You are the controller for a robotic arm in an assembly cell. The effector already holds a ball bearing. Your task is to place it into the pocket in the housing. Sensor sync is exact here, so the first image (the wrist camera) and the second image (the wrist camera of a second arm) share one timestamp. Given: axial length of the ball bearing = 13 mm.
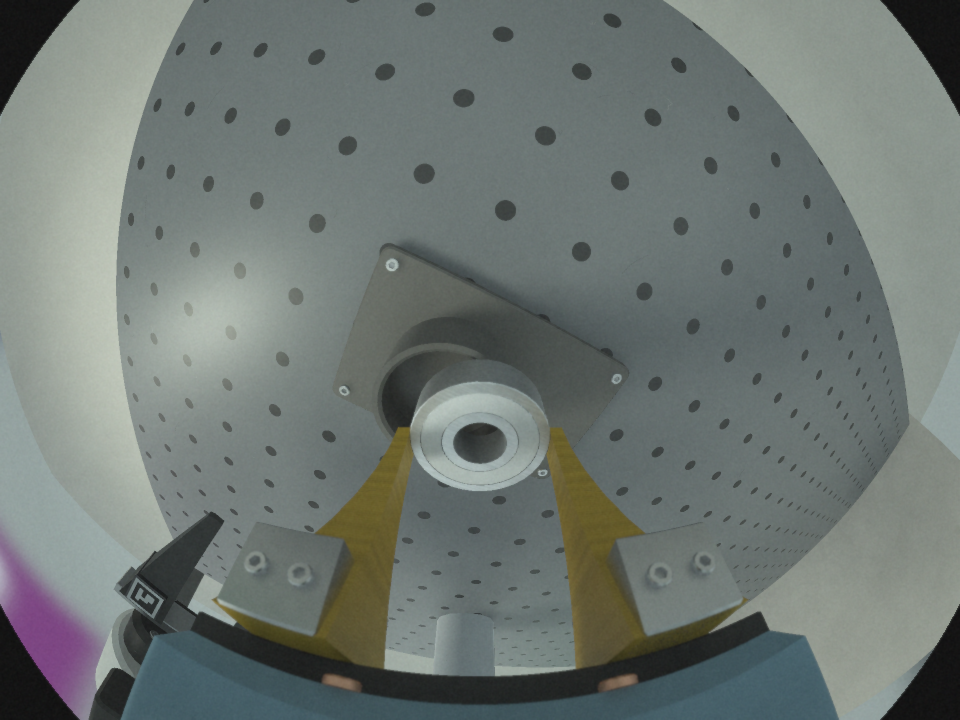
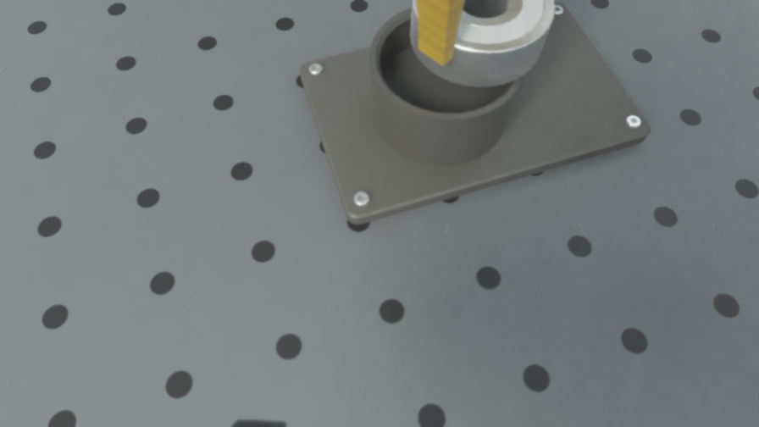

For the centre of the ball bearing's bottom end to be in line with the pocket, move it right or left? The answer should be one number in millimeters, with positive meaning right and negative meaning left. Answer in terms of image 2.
-7.2
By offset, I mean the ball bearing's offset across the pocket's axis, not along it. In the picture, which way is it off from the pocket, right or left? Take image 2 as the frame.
right
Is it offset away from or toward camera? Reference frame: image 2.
Away
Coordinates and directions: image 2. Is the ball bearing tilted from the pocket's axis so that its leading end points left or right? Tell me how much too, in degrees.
0 degrees
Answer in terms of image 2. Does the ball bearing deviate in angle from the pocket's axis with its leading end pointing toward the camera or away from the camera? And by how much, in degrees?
0 degrees
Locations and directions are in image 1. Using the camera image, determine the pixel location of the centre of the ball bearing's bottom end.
(480, 416)
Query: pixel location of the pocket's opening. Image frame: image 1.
(442, 411)
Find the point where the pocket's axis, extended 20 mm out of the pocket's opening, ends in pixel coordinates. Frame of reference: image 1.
(435, 454)
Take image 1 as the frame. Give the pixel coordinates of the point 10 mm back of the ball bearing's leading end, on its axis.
(480, 437)
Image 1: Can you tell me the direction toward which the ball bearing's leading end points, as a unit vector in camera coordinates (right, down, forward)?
[0.00, -0.43, 0.90]
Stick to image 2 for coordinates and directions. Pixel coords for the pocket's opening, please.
(446, 56)
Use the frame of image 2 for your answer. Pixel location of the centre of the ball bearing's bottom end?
(475, 36)
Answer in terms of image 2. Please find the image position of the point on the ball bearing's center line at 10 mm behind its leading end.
(481, 8)
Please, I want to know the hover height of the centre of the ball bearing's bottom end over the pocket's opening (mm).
1.0 mm
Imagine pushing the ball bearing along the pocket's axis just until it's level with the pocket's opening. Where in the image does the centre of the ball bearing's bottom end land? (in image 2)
(475, 38)
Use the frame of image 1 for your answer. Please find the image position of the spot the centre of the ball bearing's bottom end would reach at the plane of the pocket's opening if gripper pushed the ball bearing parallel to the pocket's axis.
(480, 414)
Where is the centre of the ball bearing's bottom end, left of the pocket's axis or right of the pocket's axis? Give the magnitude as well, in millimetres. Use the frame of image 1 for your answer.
right, 11.4 mm
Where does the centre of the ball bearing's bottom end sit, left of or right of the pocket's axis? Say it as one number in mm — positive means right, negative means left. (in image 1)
11.4
